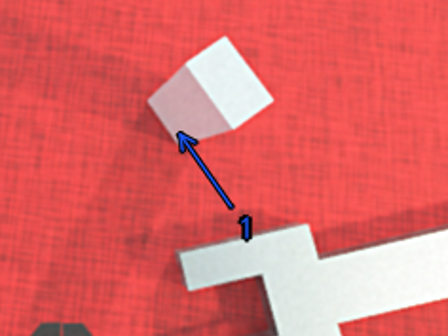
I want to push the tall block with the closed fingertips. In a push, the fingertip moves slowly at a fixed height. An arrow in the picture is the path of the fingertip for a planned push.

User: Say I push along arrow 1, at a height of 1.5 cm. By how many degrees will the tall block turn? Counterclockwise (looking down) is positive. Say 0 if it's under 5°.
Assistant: -26
